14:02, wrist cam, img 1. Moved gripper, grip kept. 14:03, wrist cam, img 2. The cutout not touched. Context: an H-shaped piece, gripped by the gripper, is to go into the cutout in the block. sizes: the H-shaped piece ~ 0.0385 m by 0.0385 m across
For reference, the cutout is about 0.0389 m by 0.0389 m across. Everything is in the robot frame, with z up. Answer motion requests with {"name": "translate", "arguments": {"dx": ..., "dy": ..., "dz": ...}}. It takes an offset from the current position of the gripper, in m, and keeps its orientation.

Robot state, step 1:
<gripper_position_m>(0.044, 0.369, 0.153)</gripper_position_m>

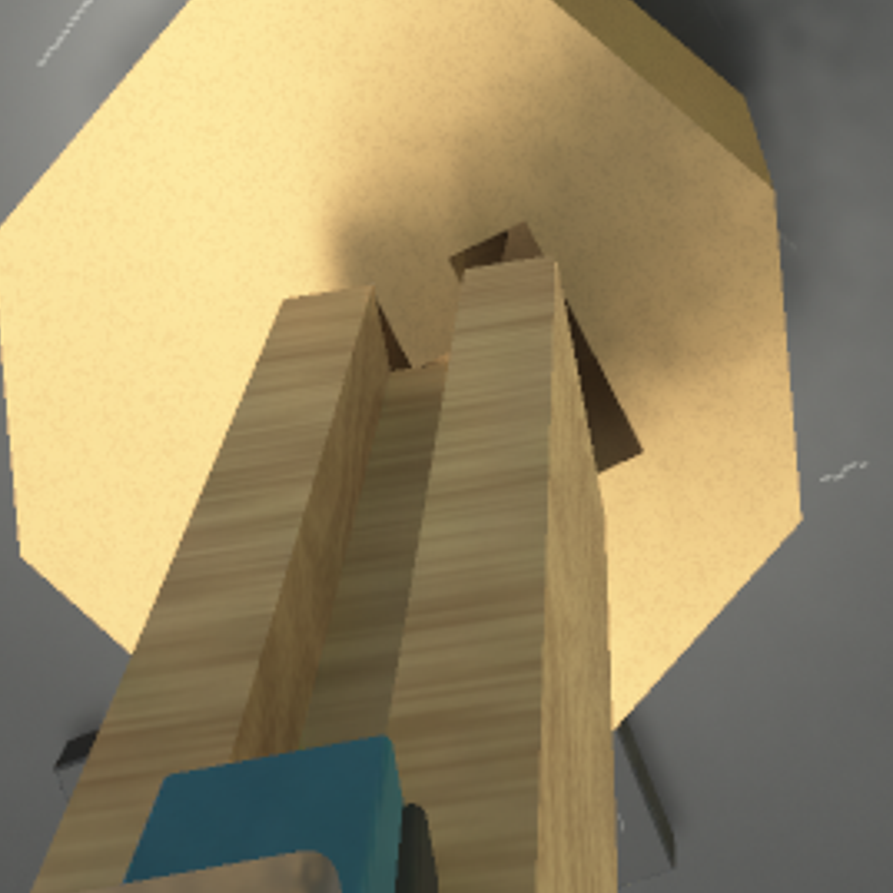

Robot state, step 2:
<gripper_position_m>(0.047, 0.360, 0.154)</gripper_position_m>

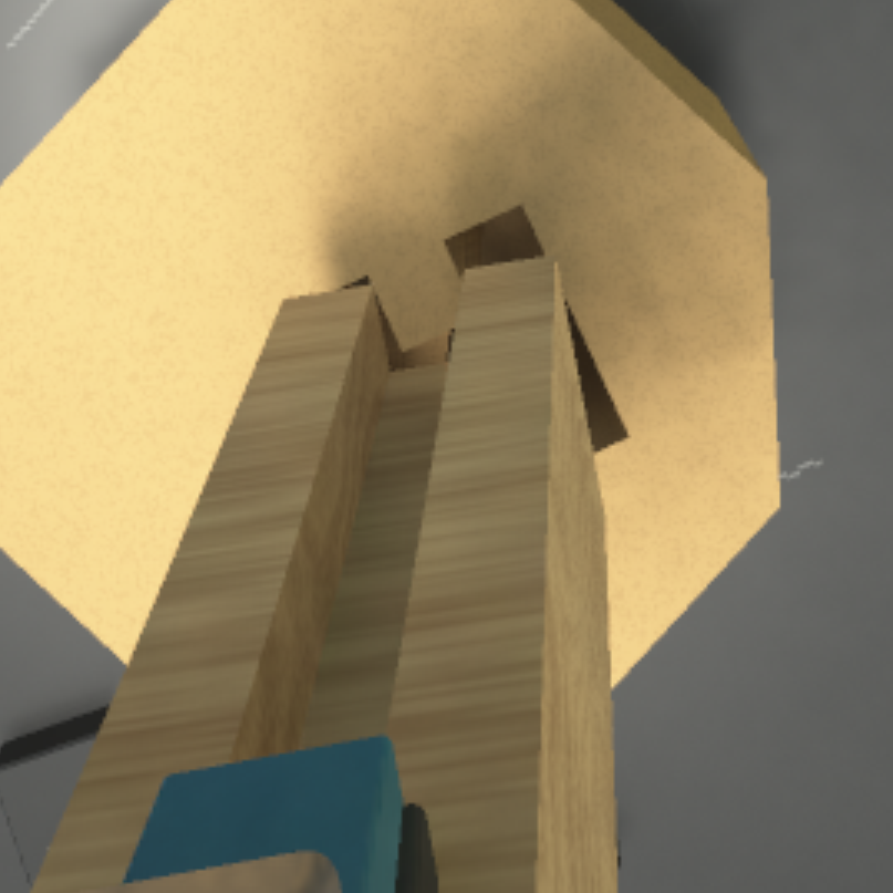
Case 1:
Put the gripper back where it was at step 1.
{"name": "translate", "arguments": {"dx": -0.003, "dy": 0.009, "dz": -0.001}}
